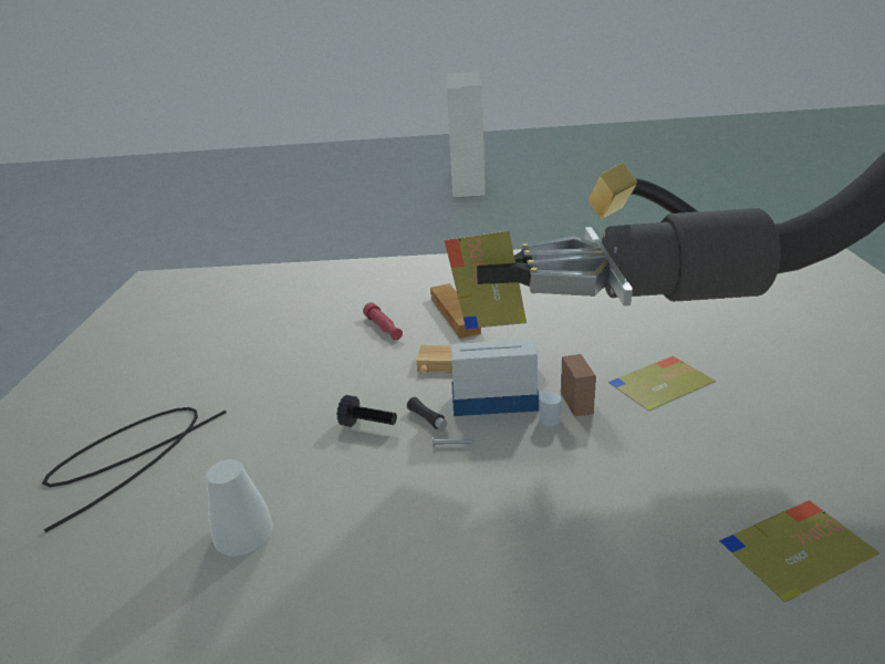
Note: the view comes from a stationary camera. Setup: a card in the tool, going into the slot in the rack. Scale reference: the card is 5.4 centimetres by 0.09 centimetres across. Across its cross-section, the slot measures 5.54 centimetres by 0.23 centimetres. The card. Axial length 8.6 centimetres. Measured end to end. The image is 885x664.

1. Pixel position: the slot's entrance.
x=490, y=348
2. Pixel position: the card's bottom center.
x=496, y=326
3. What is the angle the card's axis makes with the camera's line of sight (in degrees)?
60
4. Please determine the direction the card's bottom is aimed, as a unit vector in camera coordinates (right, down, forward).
[0.23, 0.85, 0.48]
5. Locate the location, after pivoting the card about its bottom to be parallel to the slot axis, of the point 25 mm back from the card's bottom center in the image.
x=495, y=300
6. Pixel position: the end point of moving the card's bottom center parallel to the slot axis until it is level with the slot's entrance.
x=496, y=354
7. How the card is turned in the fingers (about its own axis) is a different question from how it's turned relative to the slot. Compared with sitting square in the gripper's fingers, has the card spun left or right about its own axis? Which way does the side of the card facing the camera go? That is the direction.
left
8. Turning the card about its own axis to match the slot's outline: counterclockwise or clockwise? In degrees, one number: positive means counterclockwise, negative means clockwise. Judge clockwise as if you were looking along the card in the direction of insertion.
13
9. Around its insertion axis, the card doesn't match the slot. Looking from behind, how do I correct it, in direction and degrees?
Counter-clockwise by 13°
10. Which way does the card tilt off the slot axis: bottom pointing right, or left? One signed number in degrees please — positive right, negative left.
9
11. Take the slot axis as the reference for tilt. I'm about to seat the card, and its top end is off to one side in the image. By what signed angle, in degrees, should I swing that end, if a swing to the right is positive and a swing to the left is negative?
9°
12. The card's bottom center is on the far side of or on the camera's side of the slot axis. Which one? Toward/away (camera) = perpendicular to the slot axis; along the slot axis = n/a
camera's side
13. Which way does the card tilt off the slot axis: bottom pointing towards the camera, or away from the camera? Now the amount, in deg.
1° away
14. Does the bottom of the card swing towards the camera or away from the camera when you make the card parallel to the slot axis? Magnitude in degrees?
1° towards
